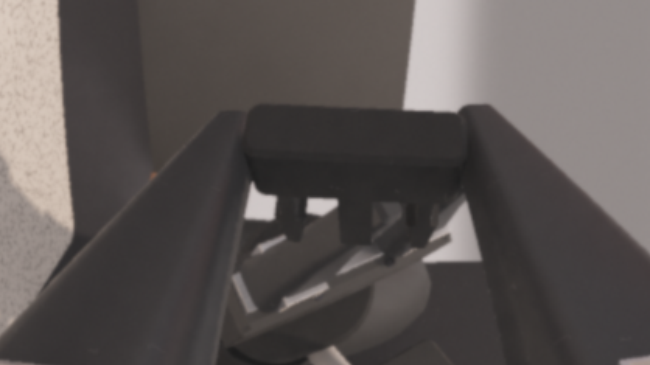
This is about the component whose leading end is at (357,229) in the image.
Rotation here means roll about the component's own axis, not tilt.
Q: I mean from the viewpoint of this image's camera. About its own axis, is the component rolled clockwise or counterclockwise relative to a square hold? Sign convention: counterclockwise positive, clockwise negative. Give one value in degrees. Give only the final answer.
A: -5
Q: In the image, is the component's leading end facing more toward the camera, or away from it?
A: away
